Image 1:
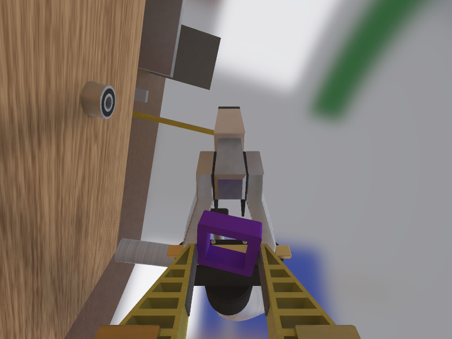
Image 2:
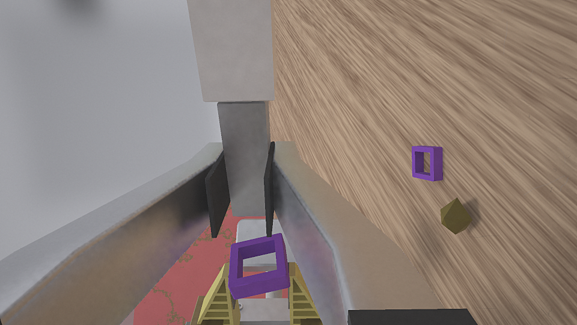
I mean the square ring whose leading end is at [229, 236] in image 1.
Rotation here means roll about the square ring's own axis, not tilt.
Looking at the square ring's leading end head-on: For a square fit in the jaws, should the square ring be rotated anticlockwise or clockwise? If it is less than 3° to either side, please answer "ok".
clockwise

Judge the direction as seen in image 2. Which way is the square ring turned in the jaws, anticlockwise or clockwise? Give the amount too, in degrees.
6° anticlockwise

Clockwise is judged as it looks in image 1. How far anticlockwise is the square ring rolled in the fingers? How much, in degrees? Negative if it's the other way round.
-6
